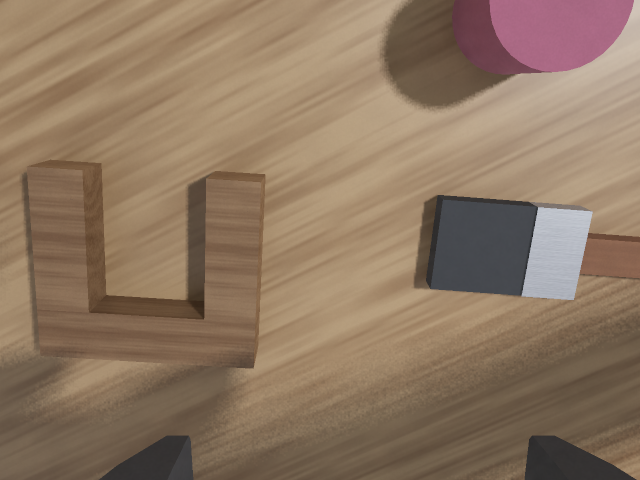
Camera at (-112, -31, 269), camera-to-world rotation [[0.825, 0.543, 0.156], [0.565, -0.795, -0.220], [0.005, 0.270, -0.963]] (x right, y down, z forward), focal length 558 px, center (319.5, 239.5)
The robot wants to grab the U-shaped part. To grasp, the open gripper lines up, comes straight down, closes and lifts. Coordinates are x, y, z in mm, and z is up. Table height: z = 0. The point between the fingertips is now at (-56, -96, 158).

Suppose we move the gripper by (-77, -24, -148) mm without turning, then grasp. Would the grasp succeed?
No

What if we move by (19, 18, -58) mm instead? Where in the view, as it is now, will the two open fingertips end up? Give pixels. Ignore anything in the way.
(305, 336) and (540, 336)

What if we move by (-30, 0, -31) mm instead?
(122, 336) and (402, 336)
